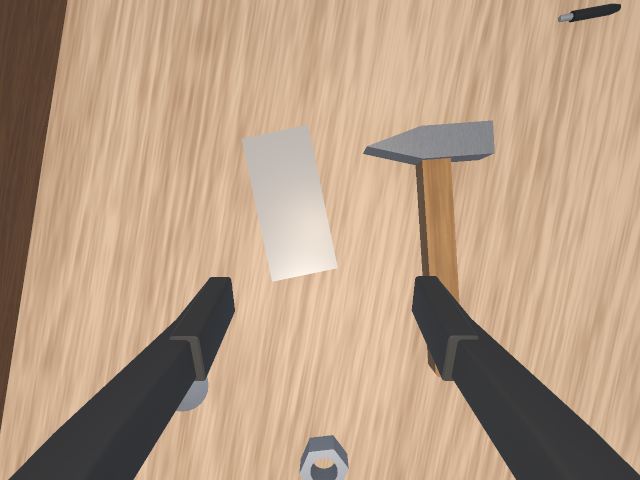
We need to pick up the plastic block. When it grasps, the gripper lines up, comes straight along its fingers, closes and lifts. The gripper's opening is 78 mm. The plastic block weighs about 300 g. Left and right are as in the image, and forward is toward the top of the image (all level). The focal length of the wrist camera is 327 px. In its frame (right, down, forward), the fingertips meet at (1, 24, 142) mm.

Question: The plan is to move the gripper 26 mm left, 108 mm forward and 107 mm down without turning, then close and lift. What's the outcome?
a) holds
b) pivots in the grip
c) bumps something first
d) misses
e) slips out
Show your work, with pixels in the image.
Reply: Open fingertips: (236, 123) and (340, 122)
Their height above the table: 56 mm
Way in: clear.
The fingers overlap it by 8 mm from their tips.
They meet a corner or a slope.
That's too steep for friction to hold.
Answer: e
